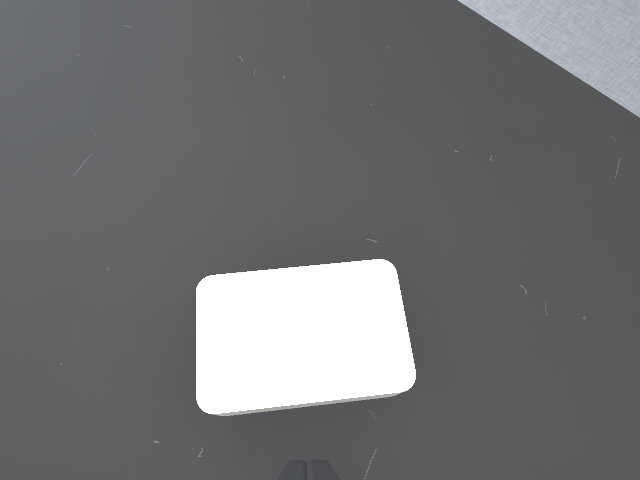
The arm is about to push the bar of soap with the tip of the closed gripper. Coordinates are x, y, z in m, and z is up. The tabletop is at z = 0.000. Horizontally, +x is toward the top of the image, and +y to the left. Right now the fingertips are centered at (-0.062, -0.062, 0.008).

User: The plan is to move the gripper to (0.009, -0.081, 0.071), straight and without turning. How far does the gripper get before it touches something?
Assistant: All the way

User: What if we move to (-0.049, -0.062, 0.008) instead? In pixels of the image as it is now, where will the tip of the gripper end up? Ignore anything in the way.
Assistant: (307, 435)

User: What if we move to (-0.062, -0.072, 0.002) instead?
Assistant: (334, 472)
